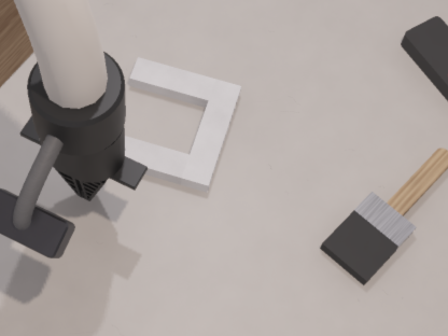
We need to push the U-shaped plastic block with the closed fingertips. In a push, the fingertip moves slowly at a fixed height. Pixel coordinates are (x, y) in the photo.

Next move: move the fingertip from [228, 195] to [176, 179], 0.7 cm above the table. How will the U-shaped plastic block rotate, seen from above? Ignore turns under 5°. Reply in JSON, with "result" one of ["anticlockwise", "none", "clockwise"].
{"result": "clockwise"}

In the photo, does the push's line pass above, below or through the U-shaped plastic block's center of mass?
Below it
